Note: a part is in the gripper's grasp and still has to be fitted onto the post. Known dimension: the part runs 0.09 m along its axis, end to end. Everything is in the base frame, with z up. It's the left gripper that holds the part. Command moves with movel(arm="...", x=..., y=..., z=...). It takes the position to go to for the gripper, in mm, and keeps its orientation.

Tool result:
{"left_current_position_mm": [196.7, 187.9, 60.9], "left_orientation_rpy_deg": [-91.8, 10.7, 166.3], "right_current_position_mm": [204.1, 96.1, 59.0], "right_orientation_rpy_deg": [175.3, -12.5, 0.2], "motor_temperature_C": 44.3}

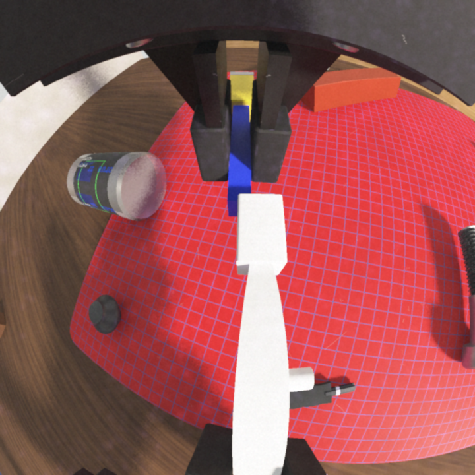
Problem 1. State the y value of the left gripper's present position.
187.9
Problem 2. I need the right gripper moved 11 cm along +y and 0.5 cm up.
movel(arm="right", x=204.1, y=206.1, z=64.0)
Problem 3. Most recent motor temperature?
44.3 C
